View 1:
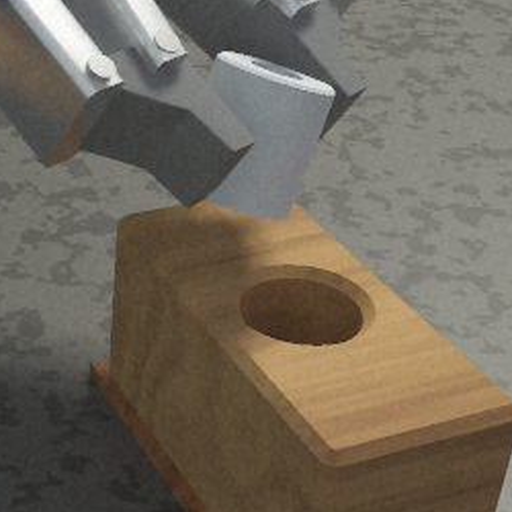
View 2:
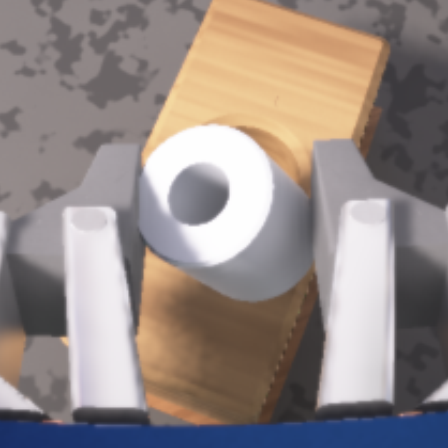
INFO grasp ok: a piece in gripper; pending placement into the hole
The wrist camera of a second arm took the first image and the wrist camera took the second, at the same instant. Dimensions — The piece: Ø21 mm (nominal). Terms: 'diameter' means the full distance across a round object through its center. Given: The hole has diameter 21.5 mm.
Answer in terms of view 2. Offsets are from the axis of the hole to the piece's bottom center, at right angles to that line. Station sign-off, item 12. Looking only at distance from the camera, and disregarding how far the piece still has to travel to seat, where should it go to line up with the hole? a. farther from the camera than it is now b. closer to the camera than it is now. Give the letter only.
a

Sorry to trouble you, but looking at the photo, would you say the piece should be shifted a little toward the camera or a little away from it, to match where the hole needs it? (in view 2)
away

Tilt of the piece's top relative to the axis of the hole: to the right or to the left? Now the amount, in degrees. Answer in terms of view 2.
21° left

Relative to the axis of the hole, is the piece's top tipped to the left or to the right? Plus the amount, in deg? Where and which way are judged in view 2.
21° left

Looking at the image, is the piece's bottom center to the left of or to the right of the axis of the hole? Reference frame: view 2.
Right

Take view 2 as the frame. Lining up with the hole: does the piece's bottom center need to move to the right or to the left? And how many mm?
3 mm left
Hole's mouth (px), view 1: [302, 303]
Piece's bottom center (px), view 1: [231, 196]
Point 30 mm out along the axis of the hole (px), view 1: [325, 149]
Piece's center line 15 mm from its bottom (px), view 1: [261, 115]
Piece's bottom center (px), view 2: [256, 237]
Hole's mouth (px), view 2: [241, 176]
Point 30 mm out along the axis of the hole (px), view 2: [242, 108]
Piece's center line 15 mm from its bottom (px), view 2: [220, 210]
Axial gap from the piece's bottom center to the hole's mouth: 15 mm
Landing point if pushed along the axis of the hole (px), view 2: [254, 261]
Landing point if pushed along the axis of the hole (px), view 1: [223, 270]

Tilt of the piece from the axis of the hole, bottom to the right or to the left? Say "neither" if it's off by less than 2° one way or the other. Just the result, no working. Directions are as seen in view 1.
Left

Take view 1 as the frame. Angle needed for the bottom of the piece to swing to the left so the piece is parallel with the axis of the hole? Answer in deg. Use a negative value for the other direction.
-12

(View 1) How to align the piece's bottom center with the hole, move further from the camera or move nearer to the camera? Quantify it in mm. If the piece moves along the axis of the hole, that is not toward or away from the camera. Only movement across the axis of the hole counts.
7 mm nearer

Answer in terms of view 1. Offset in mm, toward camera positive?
-7 mm
